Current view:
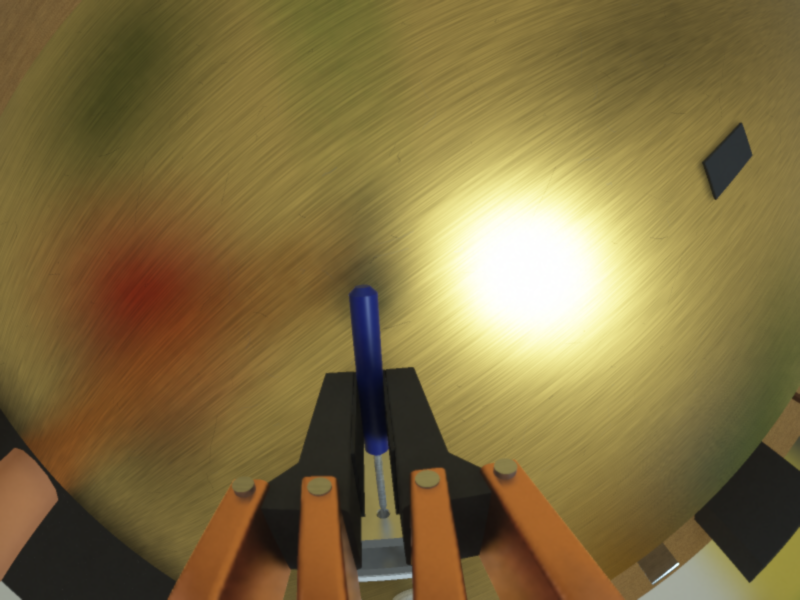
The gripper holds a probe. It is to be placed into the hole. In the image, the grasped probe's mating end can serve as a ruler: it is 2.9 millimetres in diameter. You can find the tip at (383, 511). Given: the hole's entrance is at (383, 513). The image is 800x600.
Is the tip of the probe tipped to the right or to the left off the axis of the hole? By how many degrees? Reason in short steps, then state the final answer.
Tip at (383, 511)
50 mm back along its center line: (373, 413)
If it were straight, that would be at (373, 413)
The difference has a component of 0.1 px to the right
At about 3.1 px/mm, that's 0.1 / 3.1 = 0.0 mm
Its tail end leans asin(0.0 / 50) = 0° that way
=> 0 degrees
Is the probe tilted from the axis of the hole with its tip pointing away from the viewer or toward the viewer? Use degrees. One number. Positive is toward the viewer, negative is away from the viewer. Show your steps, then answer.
If it were straight, the probe would be seen about 40° from end-on
It's seen about 40° from end-on
Its tail end leans 40 - 40 = 0°
=> 0
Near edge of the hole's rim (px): (383, 517)
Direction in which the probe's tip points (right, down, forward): [0.04, 0.96, 0.27]
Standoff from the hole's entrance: 1.0 mm
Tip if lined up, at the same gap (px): (383, 511)
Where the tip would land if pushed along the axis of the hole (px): (384, 513)
